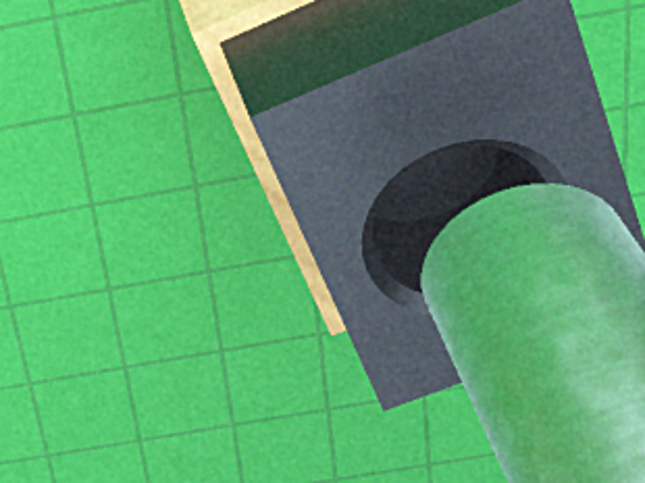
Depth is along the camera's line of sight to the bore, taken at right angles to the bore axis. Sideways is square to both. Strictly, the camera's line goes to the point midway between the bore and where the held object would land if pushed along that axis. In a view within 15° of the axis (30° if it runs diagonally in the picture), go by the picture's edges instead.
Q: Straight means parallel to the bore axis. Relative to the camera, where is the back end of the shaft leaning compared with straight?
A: Away from the camera
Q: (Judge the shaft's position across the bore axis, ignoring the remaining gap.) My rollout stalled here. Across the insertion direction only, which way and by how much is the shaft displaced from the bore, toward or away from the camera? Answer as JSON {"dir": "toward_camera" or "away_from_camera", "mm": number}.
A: {"dir": "toward_camera", "mm": 7.1}
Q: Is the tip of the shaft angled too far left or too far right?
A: Too far right
